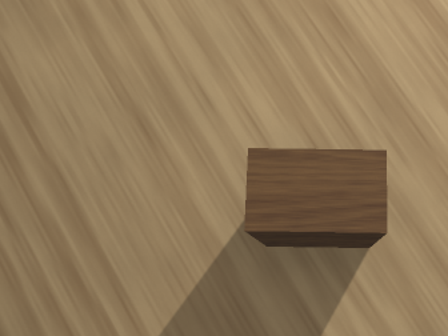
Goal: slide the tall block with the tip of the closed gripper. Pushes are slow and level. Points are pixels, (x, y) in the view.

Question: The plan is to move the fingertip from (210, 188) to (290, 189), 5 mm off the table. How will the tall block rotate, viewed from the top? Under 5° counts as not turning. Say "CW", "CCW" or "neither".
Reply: CW
